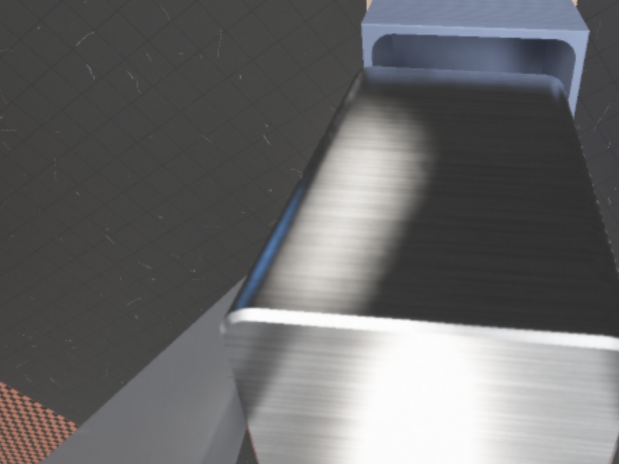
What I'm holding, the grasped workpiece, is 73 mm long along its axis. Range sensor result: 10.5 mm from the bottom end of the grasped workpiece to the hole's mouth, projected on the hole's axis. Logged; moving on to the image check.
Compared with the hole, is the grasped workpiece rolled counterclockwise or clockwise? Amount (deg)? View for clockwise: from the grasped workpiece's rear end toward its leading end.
0°

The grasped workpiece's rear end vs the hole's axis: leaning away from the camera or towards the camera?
Towards

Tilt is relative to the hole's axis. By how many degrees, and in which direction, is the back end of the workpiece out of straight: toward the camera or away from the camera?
2°, toward the camera

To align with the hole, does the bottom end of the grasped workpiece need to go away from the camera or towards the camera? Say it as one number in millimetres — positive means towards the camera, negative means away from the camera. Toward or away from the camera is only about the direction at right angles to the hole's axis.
3.5

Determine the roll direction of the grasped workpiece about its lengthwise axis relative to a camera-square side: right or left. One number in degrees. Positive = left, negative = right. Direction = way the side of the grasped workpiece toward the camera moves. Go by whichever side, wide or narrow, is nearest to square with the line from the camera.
3

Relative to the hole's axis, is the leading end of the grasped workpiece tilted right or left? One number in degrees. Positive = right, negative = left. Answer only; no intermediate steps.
2

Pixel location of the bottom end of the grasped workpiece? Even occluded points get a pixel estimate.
(455, 139)

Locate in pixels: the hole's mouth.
(470, 105)

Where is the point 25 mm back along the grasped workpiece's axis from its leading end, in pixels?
(449, 200)

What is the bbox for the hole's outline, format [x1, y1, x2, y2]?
[370, 32, 579, 169]

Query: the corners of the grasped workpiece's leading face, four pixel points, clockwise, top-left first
(355, 67), (563, 77), (544, 202), (363, 191)

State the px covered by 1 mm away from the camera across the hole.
3.4

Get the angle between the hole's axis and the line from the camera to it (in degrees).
28°

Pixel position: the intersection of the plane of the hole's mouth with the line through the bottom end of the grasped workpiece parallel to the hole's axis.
(456, 117)
